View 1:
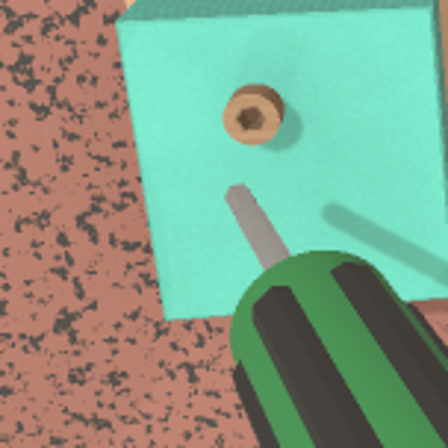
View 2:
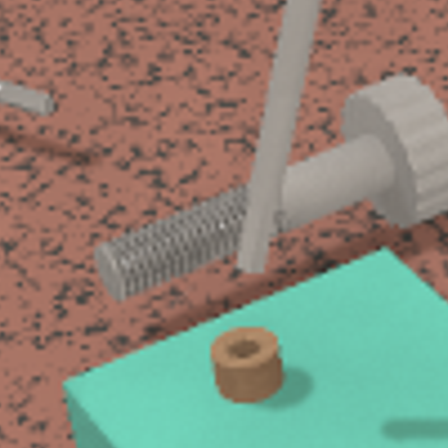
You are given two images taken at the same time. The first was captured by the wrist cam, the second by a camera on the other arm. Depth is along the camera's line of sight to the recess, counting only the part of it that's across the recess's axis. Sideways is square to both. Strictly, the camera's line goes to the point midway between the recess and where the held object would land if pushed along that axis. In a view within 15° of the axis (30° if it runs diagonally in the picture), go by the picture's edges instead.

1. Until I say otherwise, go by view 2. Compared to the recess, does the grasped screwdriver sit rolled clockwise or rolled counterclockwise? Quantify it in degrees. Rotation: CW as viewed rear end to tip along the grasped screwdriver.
Can't tell exactly from this view: probably between 6° clockwise and 24° counterclockwise. A closer look or another angle would help.

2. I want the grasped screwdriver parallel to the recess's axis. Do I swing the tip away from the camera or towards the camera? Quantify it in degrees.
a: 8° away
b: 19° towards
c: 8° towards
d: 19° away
a

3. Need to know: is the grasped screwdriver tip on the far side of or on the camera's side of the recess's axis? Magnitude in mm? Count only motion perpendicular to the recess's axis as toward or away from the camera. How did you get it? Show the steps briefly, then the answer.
View 2: tip at (249, 268), recess at (244, 346)
View 1: tip at (237, 194), recess at (251, 119)
Let g be the gap along the axis, d the offset away from view 2's camera, and s the offset to the right in view 2
s ≈ 2.3 mm
In view 2 it looks 9.7 mm out along the axis: 0.8 g + 0.59 d = 9.7
In view 1 it looks 11.5 mm out along the axis: 0.36 g - 0.92 d - 0.14 s = 11.5
Solving: g = 16.8 mm, d = -6.3 mm
So: camera's side, 6.3 mm

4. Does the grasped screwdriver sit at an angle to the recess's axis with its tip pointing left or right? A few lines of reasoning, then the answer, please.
Tip at (249, 268)
30 mm back along its center line: (293, 48)
If it were straight, that would be at (218, 63)
The difference has a component of 77.9 px right
At about 8.28 px/mm, that's 77.9 / 8.28 = 9.4 mm
Its rear end leans asin(9.4 / 30) = 18° that way, so its tip points left
So: left
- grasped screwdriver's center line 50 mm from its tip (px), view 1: (312, 321)
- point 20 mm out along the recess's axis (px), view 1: (229, 162)
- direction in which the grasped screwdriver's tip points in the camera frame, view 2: [-0.22, 0.92, 0.33]
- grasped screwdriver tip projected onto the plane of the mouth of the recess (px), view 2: (266, 372)
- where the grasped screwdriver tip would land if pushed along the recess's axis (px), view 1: (254, 157)
